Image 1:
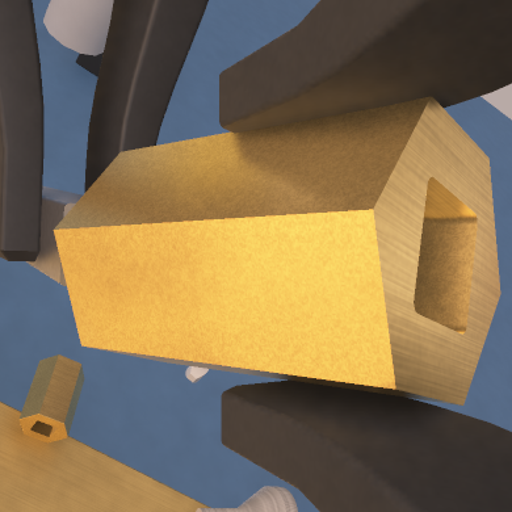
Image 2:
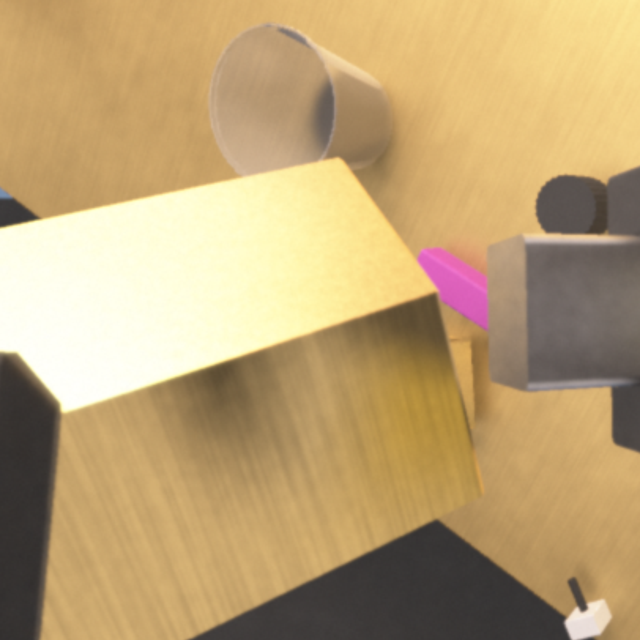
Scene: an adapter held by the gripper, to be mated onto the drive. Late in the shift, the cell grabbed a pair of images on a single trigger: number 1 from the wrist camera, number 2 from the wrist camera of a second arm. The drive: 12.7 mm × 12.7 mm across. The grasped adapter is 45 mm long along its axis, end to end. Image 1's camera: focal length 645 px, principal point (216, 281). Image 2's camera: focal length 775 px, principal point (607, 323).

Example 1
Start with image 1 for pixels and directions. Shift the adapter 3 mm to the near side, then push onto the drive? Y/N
No. Swing the adapter's back end 14.5 deg toward the bottom of the picture and 13.4 deg to the near side, pivoting on its leading end. Roll it 14.9 deg counterclockwise, as seen from its back end. Then make that move, and guide it straight on.
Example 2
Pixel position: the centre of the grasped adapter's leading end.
(142, 261)
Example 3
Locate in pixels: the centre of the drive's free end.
(101, 246)
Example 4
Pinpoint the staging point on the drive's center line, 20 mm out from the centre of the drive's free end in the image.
(156, 268)
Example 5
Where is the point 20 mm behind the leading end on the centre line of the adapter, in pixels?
(249, 260)
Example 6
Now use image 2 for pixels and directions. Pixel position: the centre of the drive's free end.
(505, 313)
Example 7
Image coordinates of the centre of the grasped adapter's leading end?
(391, 348)
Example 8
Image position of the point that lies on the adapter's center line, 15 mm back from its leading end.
(197, 416)
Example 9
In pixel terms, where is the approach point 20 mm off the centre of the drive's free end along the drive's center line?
(251, 318)
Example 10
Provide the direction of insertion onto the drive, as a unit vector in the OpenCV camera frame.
[0.92, -0.02, 0.38]
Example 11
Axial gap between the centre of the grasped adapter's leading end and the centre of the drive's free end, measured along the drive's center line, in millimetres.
10 mm
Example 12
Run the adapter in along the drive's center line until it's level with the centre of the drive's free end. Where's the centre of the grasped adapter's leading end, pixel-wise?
(503, 344)
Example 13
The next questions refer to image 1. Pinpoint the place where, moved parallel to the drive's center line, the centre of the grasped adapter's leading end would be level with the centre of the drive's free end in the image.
(117, 251)
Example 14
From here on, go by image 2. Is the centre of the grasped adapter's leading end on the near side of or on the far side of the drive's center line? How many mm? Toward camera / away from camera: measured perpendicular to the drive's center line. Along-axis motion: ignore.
Far side, 1 mm
